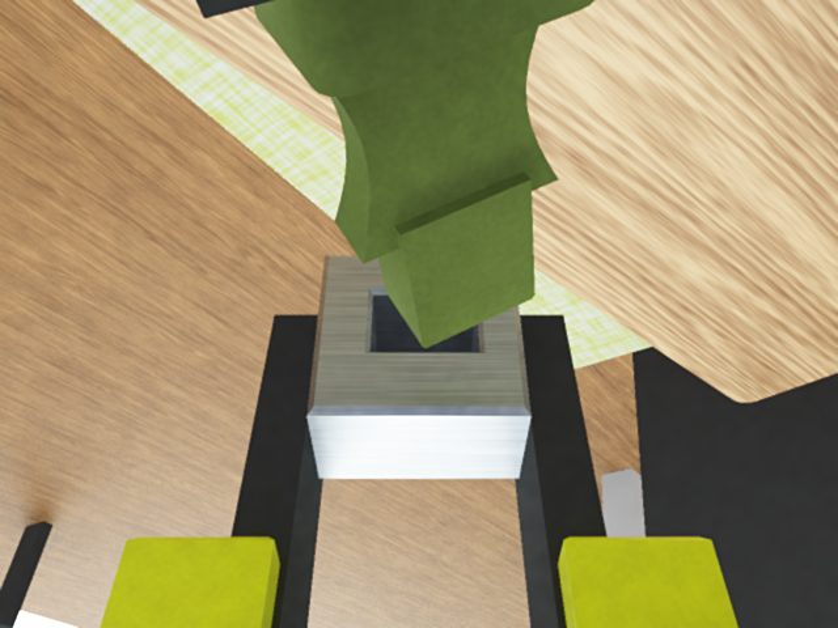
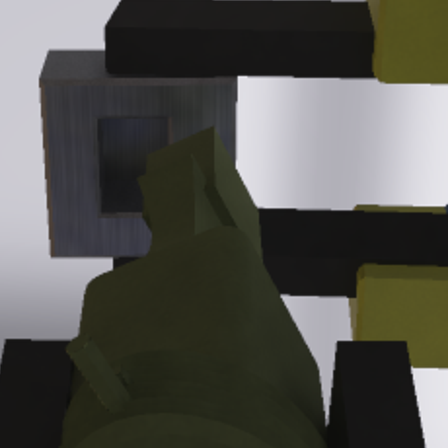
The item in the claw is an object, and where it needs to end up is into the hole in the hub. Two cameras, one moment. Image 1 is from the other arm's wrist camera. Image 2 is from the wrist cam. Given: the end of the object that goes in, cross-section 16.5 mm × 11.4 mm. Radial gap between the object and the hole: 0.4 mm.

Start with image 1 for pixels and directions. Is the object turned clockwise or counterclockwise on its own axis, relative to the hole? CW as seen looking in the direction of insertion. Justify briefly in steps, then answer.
Across its leading end, its midline runs from (407, 321) to (510, 274)
Matched to the hole, that would run from (402, 303) to (518, 292)
So it's rolled about 26° counterclockwise
Final answer: Counterclockwise
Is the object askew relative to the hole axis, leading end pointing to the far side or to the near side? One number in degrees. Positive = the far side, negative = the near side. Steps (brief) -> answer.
If it were straight, the object would be seen about 42° from end-on
It's seen about 44° from end-on
Its tail end leans 44 - 42 = 2° to the far side, so its leading end points to the near side
Final answer: -2
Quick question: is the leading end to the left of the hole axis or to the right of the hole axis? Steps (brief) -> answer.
Leading end at (459, 297), hole at (424, 319)
Gap along the axis ≈ 18.1 mm
Pushed straight in, it lands at (455, 377)
Its miss has a component of 32.1 px right
Scale that way ≈ 6.38 px/mm
Offset = 32.1 / 6.38 = 5.0 mm
Final answer: Right
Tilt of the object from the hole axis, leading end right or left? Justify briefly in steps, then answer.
Leading end at (459, 297)
30 mm back along its center line: (433, 104)
If it were straight, that would be at (471, 107)
The difference has a component of 38.0 px left
At about 9.49 px/mm, that's 38.0 / 9.49 = 4.0 mm
Its tail end leans asin(4.0 / 30) = 8° that way, so its leading end points right
Final answer: Right
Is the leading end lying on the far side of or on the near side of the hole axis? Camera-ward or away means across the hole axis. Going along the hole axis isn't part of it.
Near side
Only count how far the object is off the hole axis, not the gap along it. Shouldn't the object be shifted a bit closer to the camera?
No
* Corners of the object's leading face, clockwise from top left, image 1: (390, 296), (490, 252), (531, 299), (425, 348)
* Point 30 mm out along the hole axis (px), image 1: (426, 173)
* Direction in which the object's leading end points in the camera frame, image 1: [0.13, 0.67, 0.73]
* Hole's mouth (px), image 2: (133, 168)
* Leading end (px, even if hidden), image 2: (203, 180)
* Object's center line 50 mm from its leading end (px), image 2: (204, 377)
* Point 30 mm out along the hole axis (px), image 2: (129, 238)
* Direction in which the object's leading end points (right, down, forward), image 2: [0.00, -0.57, 0.82]
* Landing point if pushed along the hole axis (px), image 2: (200, 142)
